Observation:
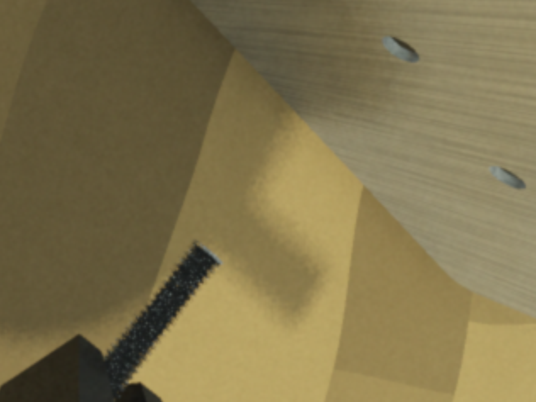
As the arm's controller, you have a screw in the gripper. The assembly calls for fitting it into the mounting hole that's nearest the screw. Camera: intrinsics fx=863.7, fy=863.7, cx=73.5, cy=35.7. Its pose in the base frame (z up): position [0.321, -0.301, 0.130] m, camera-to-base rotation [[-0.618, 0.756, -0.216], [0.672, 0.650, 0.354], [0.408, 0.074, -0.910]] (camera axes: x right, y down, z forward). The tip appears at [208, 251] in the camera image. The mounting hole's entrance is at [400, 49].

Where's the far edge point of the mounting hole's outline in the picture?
[395, 56]
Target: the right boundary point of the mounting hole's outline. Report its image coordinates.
[418, 61]
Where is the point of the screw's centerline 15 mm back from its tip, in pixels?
[135, 345]
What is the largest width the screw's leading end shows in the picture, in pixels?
39 px
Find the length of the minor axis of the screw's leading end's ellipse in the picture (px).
3 px
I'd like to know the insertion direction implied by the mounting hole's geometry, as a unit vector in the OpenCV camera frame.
[0.62, -0.76, 0.22]
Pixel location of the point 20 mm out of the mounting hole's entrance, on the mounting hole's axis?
[315, 170]
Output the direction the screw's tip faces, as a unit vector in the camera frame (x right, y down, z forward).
[0.64, -0.75, 0.16]
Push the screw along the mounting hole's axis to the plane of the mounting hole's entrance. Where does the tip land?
[359, 42]
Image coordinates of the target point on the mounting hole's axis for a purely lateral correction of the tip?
[244, 271]
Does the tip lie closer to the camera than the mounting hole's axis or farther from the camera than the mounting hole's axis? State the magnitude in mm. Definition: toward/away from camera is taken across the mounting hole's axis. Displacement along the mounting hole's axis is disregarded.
farther, 5.2 mm
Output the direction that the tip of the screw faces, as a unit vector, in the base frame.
[-1.00, 0.00, 0.06]
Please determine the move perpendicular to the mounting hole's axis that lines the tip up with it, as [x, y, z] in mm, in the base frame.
[0.0, 0.6, 7.1]
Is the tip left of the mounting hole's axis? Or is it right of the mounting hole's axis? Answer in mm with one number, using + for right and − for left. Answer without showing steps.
-4.9
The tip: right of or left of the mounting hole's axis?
left
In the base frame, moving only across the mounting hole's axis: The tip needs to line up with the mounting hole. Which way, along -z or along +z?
+z
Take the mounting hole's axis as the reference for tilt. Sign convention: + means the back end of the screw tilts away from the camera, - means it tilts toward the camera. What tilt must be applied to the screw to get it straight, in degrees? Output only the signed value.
-3
